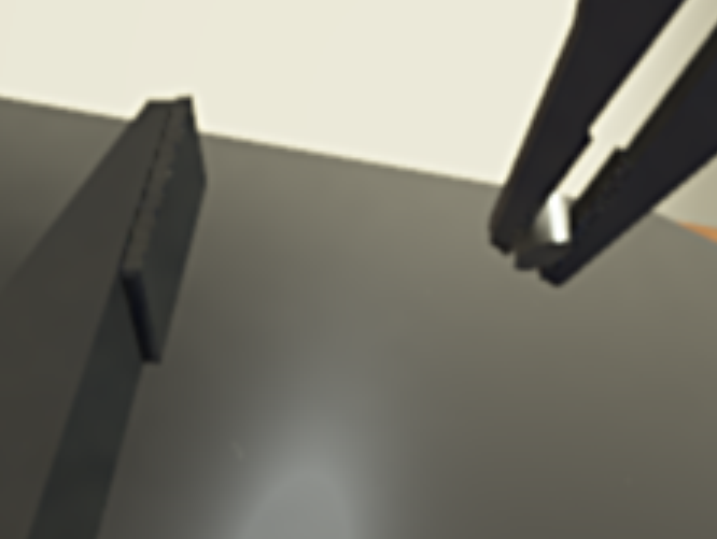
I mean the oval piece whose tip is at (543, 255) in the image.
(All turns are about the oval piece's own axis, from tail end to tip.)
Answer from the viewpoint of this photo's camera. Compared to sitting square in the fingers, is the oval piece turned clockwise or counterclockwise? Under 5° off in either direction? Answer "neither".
clockwise
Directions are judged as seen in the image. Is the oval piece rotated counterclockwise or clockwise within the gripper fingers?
clockwise
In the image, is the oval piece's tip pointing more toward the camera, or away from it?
toward
